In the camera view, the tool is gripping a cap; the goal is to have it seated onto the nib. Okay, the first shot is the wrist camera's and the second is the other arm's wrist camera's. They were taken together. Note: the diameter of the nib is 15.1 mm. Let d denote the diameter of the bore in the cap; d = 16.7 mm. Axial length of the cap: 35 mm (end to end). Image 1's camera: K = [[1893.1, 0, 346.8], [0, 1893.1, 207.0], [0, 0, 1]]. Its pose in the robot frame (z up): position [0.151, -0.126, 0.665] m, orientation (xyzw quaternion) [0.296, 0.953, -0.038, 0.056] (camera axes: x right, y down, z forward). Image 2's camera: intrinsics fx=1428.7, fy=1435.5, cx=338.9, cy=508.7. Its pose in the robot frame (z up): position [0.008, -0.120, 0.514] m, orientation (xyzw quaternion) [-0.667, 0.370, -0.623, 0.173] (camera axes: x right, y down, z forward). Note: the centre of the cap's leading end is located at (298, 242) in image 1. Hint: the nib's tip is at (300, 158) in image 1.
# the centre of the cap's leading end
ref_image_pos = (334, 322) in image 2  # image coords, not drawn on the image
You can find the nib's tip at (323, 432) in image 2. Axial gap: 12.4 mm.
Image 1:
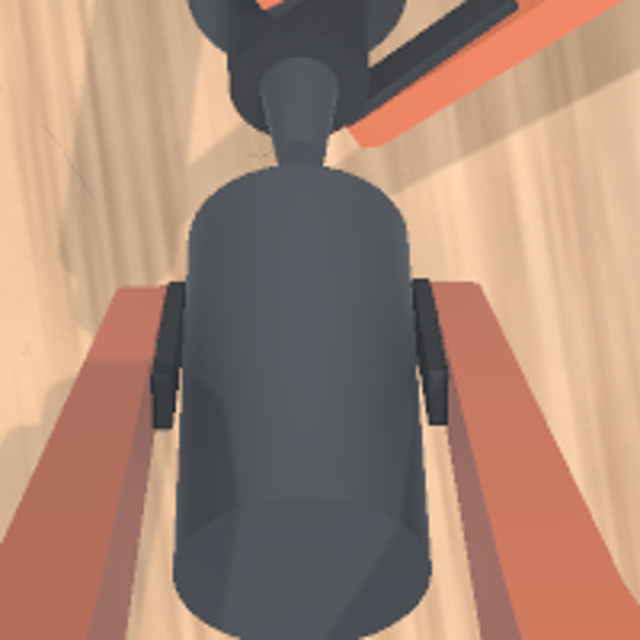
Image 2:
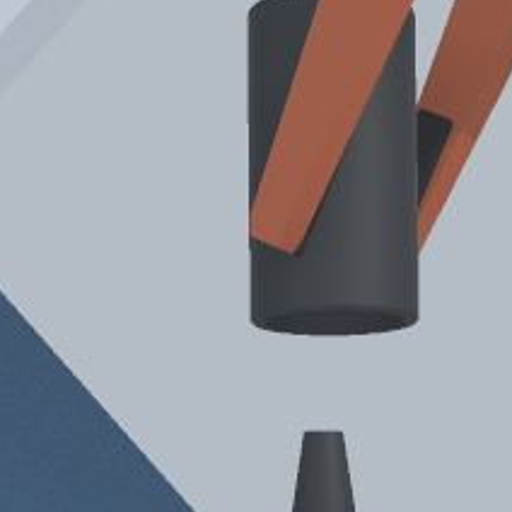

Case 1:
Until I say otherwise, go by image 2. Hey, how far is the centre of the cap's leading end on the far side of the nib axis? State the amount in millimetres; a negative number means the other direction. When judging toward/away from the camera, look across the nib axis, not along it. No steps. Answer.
0
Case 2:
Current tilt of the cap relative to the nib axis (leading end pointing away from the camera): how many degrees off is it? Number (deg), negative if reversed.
-0.4
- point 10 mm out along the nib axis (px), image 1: (302, 234)
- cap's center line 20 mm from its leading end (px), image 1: (300, 420)
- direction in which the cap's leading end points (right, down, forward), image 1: [-0.03, -0.70, 0.71]
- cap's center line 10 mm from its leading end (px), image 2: (333, 235)
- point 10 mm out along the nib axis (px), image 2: (322, 344)
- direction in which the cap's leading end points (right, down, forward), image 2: [0.01, 1.00, -0.04]
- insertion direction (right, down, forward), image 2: [0.01, 1.00, -0.03]
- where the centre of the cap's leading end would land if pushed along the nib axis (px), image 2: (335, 431)
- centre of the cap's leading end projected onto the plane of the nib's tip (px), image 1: (296, 147)
